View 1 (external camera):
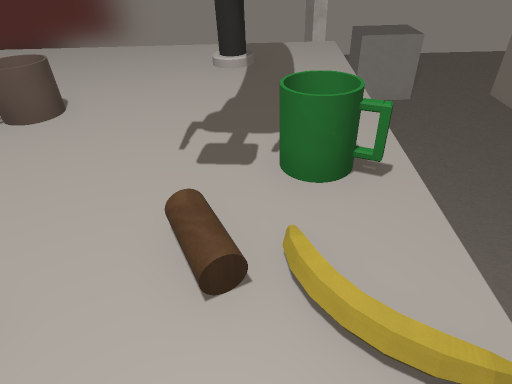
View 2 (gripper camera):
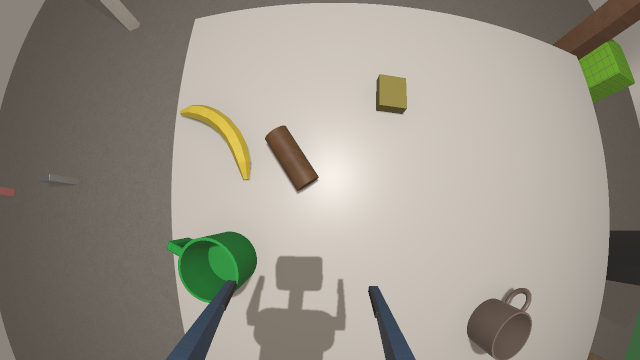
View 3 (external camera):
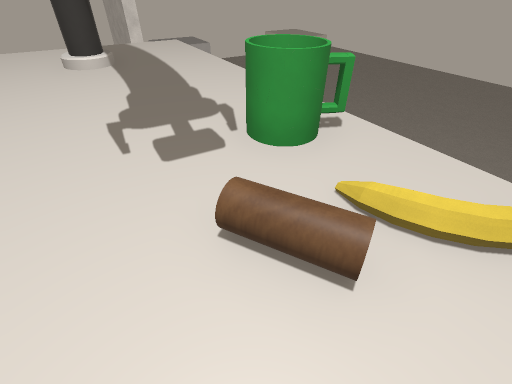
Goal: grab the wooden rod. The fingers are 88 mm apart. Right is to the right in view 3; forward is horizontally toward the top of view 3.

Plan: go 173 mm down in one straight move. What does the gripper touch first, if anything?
Nothing
